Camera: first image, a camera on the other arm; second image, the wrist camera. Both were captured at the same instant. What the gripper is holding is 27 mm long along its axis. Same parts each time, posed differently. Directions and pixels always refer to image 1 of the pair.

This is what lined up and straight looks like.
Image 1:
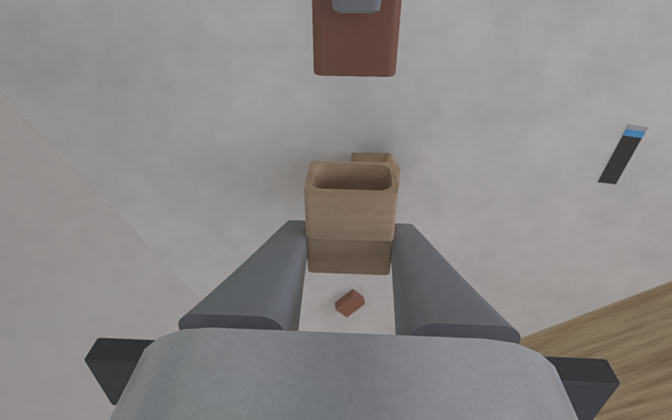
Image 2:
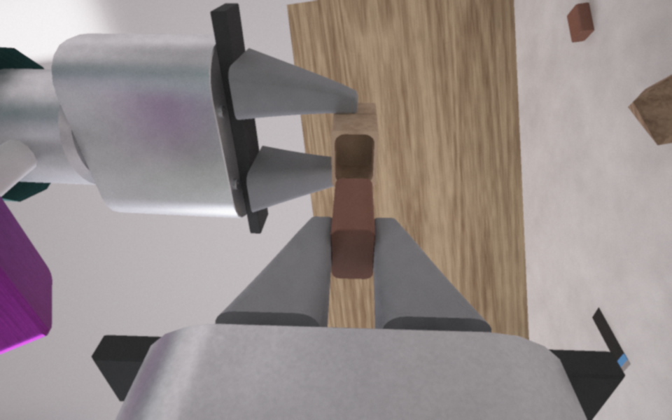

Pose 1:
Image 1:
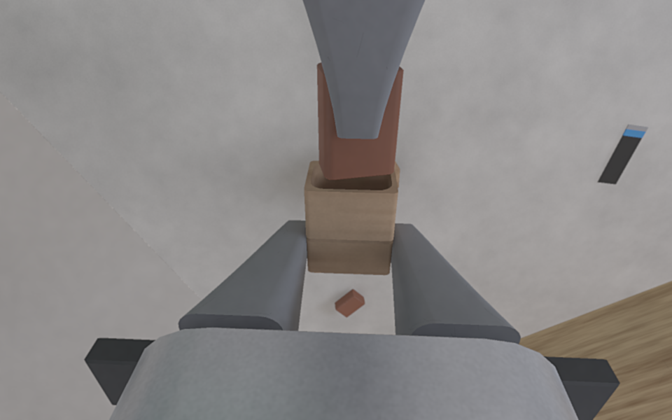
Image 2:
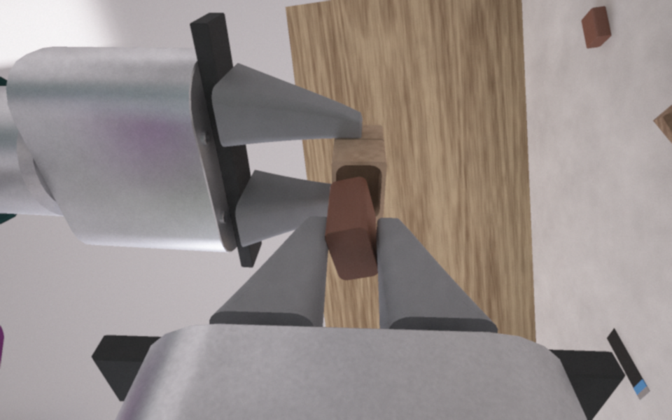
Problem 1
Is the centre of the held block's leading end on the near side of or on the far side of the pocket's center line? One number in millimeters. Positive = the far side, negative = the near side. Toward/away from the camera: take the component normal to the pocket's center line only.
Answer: -1.7

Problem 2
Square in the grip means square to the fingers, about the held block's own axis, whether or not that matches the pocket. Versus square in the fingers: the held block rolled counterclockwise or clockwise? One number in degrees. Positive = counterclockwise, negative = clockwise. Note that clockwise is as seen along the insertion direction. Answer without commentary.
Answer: 14

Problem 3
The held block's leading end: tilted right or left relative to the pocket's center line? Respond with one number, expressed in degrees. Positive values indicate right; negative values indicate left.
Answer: 0

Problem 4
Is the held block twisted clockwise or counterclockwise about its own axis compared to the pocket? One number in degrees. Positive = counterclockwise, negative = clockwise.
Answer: 14

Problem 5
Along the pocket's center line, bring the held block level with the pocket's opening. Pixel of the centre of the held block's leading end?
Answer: [355, 178]

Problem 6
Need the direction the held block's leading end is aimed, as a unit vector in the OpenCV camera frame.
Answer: [0.00, 0.84, 0.55]
